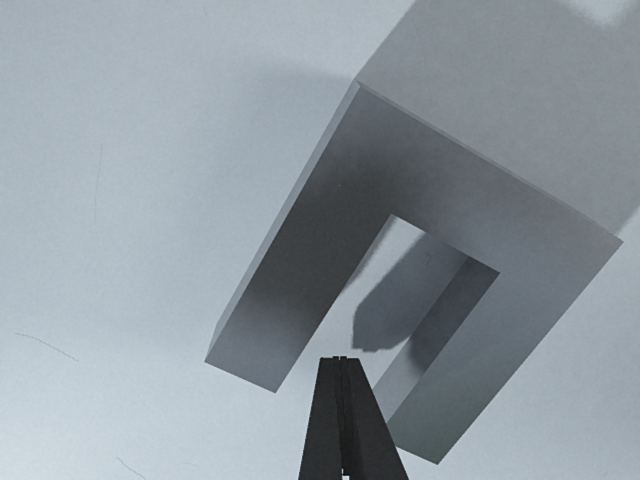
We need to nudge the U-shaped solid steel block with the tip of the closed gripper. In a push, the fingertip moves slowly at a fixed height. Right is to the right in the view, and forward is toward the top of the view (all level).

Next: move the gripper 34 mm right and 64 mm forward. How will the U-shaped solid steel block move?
It slides along with almost no turn.

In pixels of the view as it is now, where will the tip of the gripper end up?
[474, 163]

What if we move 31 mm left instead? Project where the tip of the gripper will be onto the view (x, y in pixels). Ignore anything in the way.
[234, 376]
